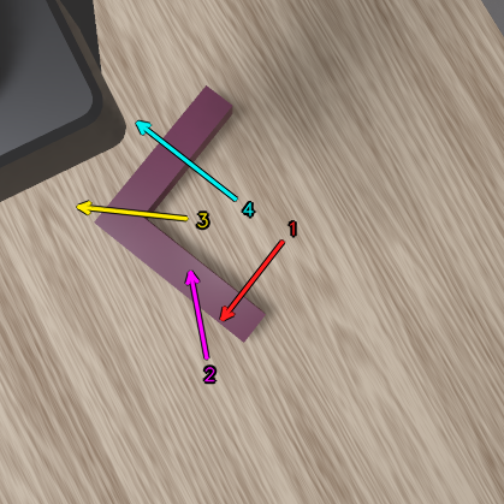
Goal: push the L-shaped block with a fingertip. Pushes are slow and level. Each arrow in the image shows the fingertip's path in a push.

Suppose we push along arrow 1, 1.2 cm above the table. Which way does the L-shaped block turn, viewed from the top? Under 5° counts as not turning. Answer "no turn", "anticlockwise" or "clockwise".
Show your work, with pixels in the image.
The push goes from [282, 242] to [222, 318].
In the image, it goes mostly down.
The center of mass is at [178, 217].
The push's line passes right of the center of mass.
Pushing down, right of the center of mass, turns it clockwise.
Answer: clockwise
